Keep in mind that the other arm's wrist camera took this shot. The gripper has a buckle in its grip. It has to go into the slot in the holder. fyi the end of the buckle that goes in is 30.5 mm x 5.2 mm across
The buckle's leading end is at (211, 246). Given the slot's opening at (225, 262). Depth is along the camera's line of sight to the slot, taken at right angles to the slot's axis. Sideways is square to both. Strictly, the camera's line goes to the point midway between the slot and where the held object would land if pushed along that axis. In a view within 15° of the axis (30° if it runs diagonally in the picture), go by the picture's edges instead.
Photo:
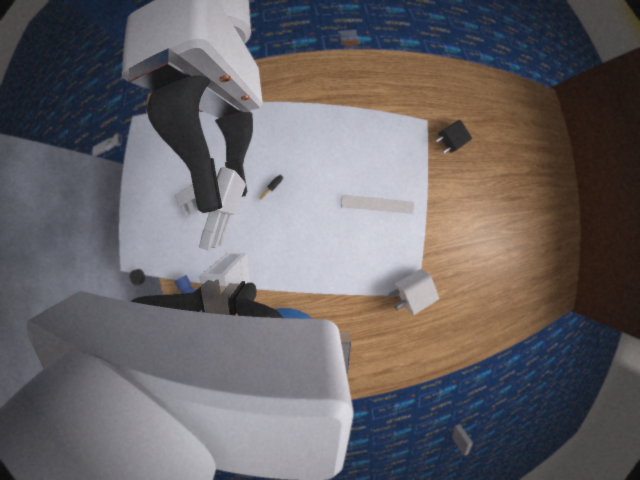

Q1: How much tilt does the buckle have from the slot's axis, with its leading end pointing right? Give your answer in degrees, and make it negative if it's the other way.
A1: -21

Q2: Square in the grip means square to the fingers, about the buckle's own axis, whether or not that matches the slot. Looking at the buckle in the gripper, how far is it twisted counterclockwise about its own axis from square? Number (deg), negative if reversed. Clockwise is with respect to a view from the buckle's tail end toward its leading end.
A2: 3

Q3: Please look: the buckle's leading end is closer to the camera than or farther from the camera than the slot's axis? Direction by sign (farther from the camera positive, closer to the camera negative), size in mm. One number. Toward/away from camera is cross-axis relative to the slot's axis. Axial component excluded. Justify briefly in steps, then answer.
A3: Leading end at (211, 246), slot at (225, 262)
Gap along the axis ≈ 8.1 mm
Pushed straight in, it lands at (212, 261)
Its miss has a component of 2.3 px farther from the camera
Scale that way ≈ 0.57 px/mm
Offset = 2.3 / 0.57 = 4.0 mm
Answer: 4.0

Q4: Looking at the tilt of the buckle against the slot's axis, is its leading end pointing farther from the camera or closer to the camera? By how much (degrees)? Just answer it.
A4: closer, 3°

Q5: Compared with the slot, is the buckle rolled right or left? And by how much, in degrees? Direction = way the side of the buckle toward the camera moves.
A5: right, 7°

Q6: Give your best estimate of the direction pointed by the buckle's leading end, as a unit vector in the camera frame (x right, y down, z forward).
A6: [-0.32, 0.95, 0.01]

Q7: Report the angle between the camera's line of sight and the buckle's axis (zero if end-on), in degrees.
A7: 80°

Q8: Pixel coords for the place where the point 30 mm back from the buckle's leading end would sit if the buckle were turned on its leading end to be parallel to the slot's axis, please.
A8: (208, 186)

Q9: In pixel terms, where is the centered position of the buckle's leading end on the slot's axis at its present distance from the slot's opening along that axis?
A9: (224, 247)
